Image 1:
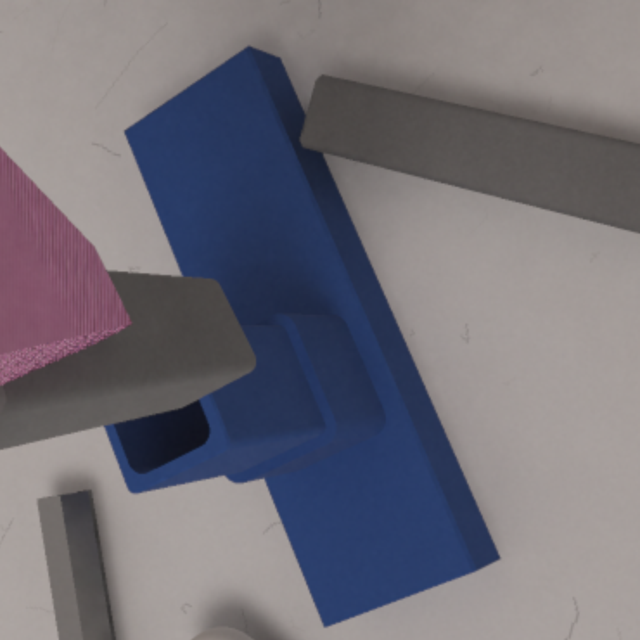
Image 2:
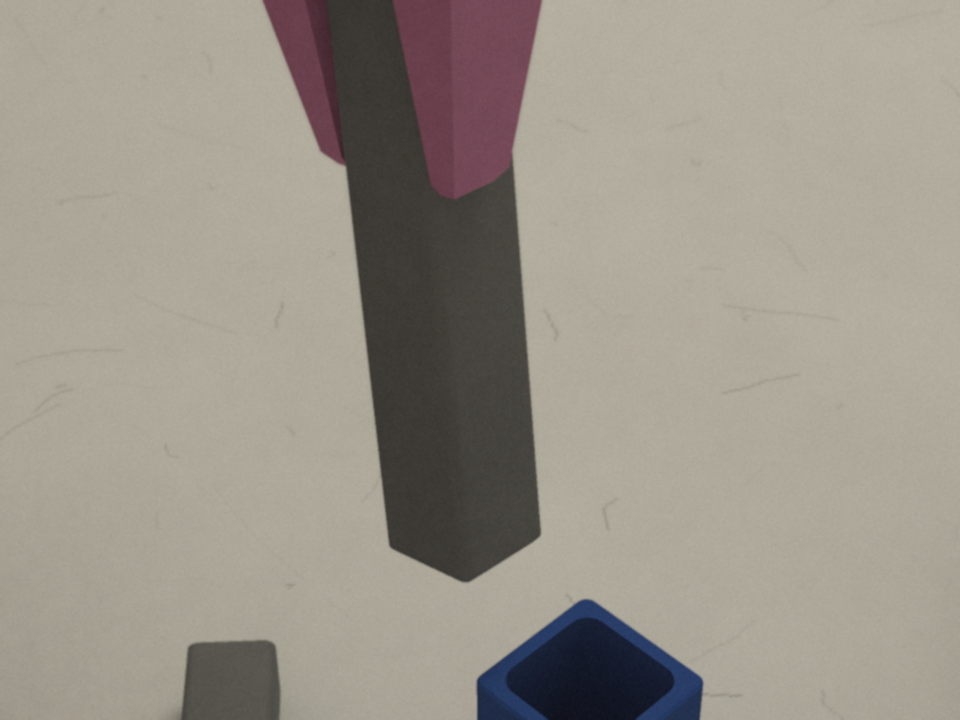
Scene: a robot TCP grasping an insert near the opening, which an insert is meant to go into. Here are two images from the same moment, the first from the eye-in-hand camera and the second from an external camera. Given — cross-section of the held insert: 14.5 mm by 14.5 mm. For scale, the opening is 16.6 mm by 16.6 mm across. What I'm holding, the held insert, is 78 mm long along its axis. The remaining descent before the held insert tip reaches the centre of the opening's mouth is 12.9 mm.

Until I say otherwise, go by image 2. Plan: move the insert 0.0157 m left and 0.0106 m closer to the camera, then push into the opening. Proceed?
No. That move goes the wrong way. Swing the insert's rear end 4.3° right and 13.1° closer to the camera, pivoting on its tip. Shift the insert 0.0157 m right and 0.0106 m closer to the camera. Then slide it straight in.
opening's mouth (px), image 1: [155, 411]
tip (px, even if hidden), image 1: [195, 343]
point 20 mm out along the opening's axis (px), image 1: [78, 419]
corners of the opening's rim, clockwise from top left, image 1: [98, 384], [176, 341], [215, 439], [134, 479]
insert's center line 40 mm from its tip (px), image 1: [84, 352]
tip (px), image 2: [465, 545]
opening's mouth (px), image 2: [589, 680]
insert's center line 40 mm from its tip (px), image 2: [438, 253]
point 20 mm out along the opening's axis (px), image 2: [594, 568]
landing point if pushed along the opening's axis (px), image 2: [466, 615]
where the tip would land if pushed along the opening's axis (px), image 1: [240, 342]
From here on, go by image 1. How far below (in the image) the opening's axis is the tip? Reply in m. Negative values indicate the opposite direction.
-0.0096
